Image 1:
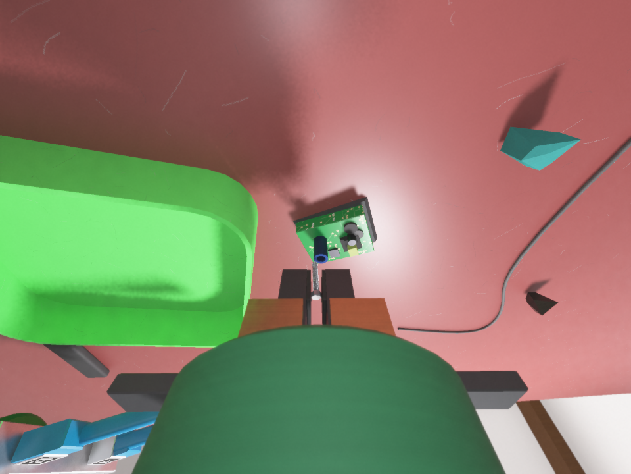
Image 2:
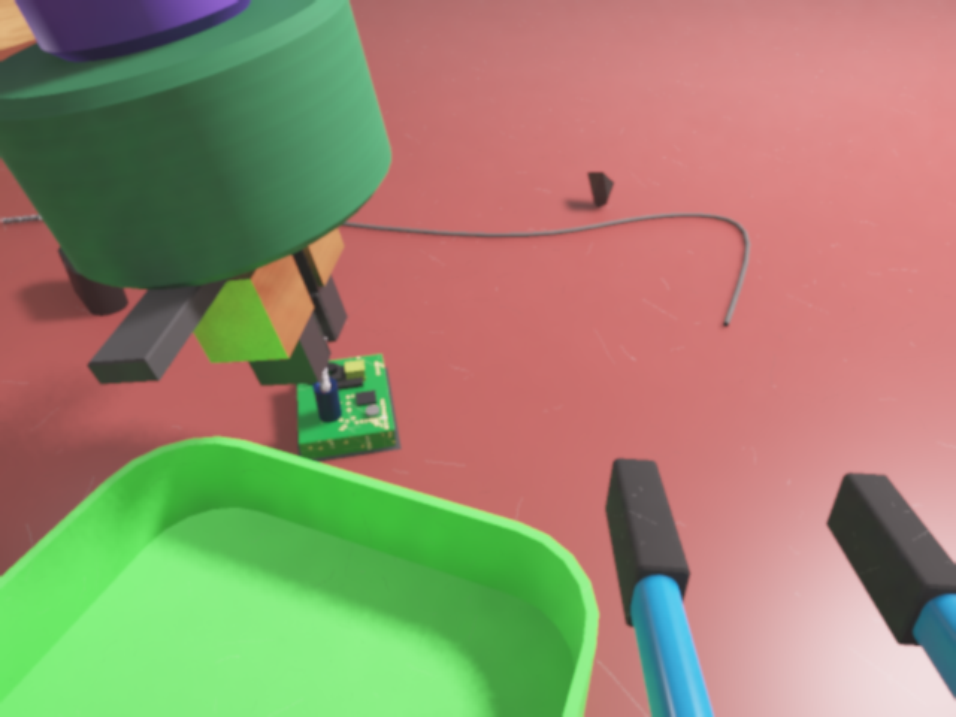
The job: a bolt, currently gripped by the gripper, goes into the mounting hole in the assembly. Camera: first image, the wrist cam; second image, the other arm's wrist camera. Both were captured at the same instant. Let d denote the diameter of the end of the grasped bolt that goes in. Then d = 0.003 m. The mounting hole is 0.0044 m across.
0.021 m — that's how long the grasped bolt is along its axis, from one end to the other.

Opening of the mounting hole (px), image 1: [320, 259]
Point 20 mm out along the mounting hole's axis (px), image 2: [315, 338]
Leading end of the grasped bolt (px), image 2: [325, 389]
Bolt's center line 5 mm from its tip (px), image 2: [323, 377]

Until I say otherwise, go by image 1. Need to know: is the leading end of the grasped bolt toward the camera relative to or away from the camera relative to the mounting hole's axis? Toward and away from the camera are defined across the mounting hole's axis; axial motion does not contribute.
Away
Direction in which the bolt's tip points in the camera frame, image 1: [-0.03, -0.73, 0.69]
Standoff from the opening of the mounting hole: 2 mm
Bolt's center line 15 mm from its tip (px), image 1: [315, 287]
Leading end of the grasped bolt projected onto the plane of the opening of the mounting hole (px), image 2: [325, 392]
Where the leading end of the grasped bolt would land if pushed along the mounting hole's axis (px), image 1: [314, 260]
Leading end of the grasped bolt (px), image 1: [314, 263]

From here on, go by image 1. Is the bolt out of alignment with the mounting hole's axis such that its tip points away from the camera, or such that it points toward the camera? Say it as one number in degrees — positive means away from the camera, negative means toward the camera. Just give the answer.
-1
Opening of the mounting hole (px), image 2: [324, 385]
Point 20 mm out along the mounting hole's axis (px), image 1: [321, 291]

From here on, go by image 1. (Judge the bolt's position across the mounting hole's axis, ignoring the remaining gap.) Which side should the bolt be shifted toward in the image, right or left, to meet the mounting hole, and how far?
Right, 3 mm

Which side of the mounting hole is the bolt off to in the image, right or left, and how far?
Left, 3 mm
